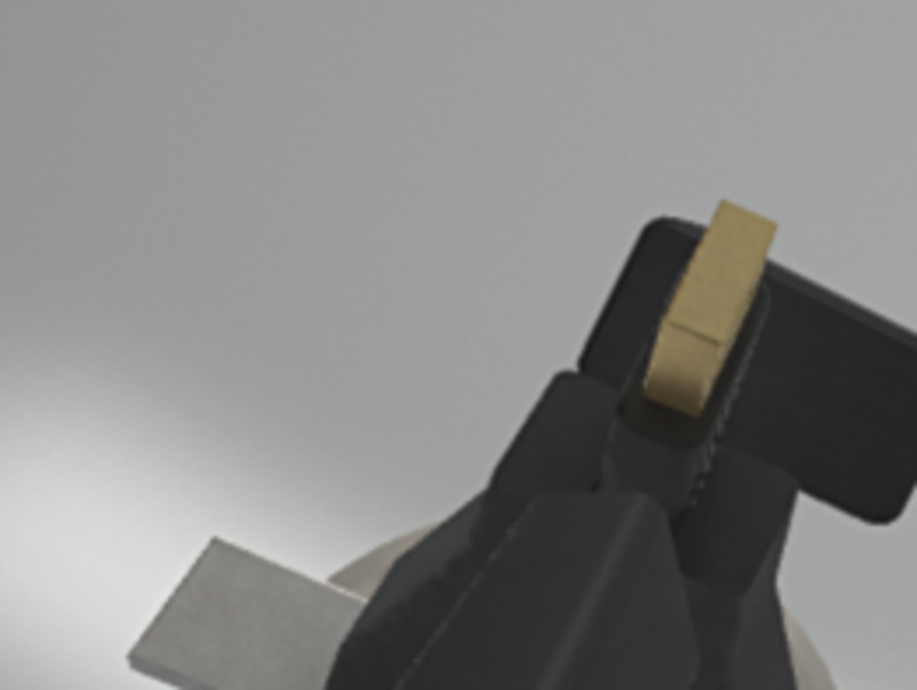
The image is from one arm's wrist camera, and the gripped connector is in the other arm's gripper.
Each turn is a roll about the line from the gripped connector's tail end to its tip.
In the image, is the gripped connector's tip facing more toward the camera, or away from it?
Toward

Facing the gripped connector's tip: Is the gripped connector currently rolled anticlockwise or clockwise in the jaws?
Anticlockwise

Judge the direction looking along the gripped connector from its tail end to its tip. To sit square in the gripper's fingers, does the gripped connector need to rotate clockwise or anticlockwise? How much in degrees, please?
4.4 degrees anticlockwise

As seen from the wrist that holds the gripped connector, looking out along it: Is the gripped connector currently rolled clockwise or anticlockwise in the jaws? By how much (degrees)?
4.4 degrees clockwise
